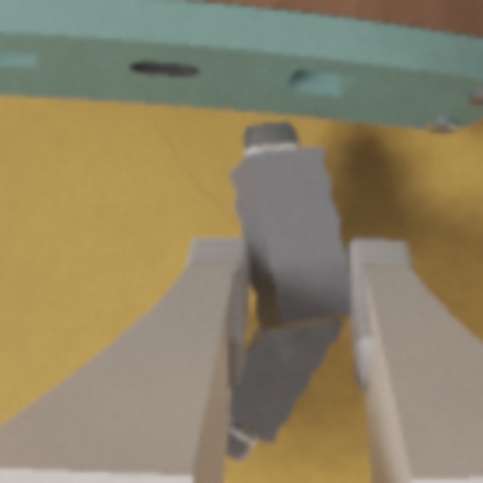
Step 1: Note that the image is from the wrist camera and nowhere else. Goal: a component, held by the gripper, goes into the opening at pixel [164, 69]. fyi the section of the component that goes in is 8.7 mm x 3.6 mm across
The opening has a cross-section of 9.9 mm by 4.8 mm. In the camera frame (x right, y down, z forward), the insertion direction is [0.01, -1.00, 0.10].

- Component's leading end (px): (268, 125)
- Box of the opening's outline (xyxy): [131, 62, 197, 76]
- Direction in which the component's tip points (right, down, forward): [-0.20, -0.98, 0.09]
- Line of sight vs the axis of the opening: 69°
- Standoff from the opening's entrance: 7.2 mm
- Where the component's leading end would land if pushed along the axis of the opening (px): (269, 81)
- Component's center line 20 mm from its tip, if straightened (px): (264, 256)

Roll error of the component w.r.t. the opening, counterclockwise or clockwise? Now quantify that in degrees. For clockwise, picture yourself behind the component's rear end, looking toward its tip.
Unclear from this view: probably between 16° clockwise and 13° counterclockwise. I'd look again from closer, or from another side.

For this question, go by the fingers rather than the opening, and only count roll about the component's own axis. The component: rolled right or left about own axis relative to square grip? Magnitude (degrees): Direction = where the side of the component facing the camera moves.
Can't tell exactly from this view: probably between 4° right and 33° right. A closer look or another angle would help.

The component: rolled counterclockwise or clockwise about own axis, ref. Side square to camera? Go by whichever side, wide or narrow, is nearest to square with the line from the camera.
Clockwise

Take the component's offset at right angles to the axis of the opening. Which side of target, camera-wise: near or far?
Far.

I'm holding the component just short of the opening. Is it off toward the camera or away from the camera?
It's off away from the camera.
